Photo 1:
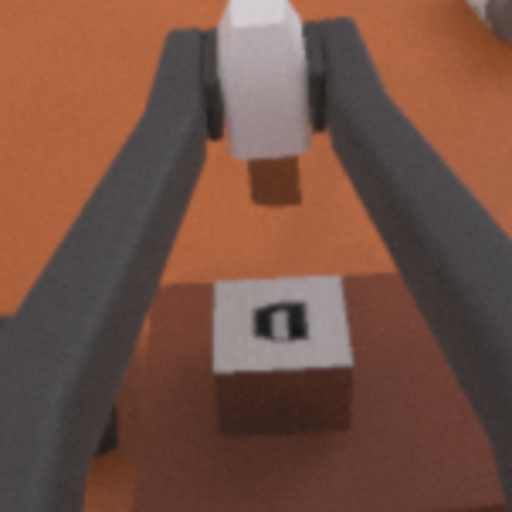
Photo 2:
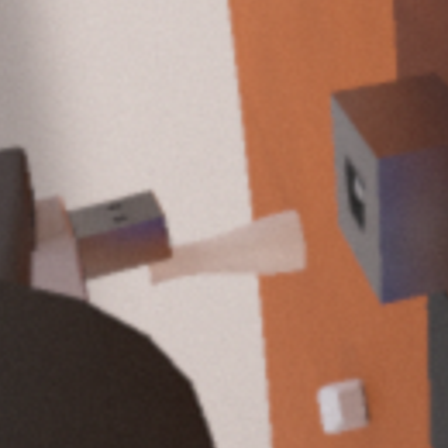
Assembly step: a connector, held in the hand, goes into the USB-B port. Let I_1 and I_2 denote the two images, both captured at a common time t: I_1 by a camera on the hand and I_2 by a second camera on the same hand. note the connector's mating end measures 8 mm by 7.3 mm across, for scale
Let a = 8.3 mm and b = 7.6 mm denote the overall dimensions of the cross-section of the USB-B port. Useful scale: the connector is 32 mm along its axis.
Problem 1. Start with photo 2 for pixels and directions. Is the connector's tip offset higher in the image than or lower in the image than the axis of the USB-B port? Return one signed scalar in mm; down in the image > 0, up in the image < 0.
-1
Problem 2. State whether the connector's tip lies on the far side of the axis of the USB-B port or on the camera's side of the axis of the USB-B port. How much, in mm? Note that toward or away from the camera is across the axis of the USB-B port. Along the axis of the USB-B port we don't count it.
far side, 1 mm
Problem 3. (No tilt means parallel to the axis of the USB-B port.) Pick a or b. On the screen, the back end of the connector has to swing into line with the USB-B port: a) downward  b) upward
b
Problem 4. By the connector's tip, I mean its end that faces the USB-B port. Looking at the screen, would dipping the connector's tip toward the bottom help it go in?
Yes
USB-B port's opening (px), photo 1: [280, 321]
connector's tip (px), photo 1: [276, 190]
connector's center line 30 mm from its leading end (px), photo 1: [258, 23]
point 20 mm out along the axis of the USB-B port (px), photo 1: [276, 226]
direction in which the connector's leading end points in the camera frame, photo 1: [0.11, 0.85, 0.51]
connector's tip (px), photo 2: [163, 225]
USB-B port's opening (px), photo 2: [355, 195]
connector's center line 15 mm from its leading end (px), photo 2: [53, 254]
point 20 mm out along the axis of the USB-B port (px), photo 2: [209, 222]
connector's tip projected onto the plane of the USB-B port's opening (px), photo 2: [353, 191]
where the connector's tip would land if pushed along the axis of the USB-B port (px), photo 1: [280, 317]
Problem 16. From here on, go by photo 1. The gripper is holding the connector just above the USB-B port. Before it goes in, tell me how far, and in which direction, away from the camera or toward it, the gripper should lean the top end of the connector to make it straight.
7 degrees, away from the camera
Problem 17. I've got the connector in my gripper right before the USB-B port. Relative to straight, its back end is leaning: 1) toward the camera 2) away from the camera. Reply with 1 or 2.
1
